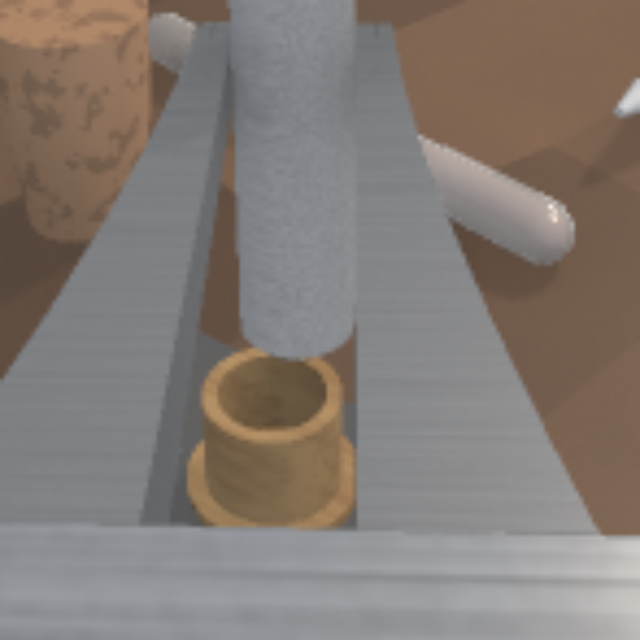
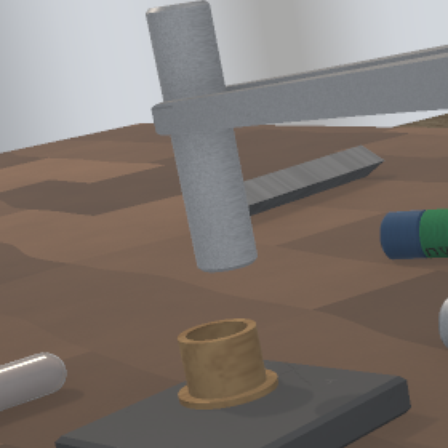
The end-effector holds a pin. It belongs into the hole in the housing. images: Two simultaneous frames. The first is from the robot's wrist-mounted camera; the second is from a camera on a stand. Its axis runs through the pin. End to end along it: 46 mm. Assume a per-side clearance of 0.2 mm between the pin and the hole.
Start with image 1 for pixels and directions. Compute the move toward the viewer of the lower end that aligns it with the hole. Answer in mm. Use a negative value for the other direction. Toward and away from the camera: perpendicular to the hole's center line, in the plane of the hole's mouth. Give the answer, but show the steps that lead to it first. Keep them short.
Image 1: lower end at (297, 327), hole at (272, 392)
Image 2: lower end at (228, 265), hole at (216, 330)
Let g be the gap along the axis, d the offset away from image 1's camera, and s the offset to the right in image 1
s ≈ 2.7 mm
In image 1 it looks 6.0 mm out along the axis: 0.76 g + 0.65 d - 0.01 s = 6.0
In image 2 it looks 4.4 mm across the axis (right is positive): -0.97 d + 0.24 s = 4.4
Solving: g = 11.2 mm, d = -3.9 mm
=> -3.9
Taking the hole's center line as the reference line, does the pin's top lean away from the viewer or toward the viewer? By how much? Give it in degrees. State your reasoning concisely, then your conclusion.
Lower end at (297, 327)
30 mm back along its center line: (293, 52)
If it were straight, that would be at (293, 52)
The difference has a component of 0.0 px toward the viewer
At about 5.16 px/mm, that's 0.0 / 5.16 = 0.0 mm
Its top leans asin(0.0 / 30) = 0° that way
=> 0°
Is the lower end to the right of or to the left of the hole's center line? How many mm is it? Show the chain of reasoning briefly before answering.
Lower end at (297, 327), hole at (272, 392)
Gap along the axis ≈ 11.2 mm
Pushed straight in, it lands at (298, 417)
Its miss has a component of 26.3 px to the right
Scale that way ≈ 9.82 px/mm
Offset = 26.3 / 9.82 = 2.7 mm
=> 2.7 mm right
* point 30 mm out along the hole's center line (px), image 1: (265, 139)
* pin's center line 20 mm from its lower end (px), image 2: (206, 155)
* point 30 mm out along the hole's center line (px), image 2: (183, 168)
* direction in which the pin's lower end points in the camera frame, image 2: [0.15, 0.94, 0.31]
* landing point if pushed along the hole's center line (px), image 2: (239, 323)
